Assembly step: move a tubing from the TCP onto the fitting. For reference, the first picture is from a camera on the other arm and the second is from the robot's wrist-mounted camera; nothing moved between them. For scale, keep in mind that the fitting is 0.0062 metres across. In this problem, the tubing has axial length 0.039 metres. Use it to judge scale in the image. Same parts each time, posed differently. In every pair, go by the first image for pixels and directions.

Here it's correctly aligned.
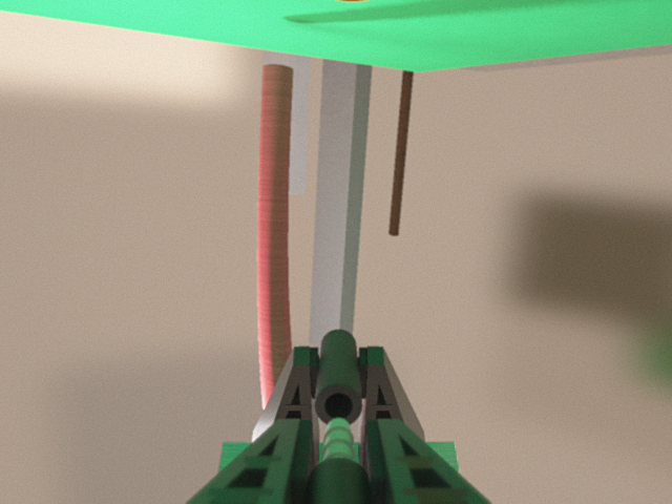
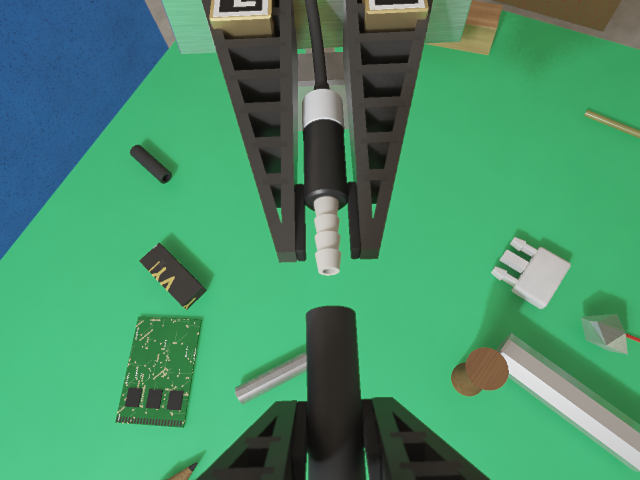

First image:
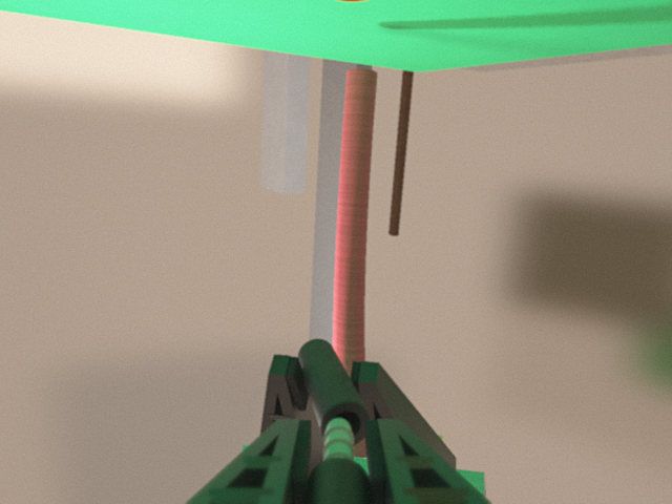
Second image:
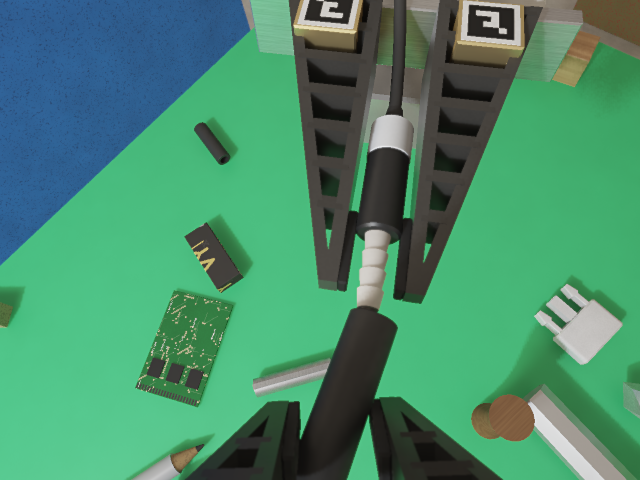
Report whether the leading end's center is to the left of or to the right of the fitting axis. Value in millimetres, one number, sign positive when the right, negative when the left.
1.6
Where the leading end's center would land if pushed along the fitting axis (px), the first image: (346, 430)
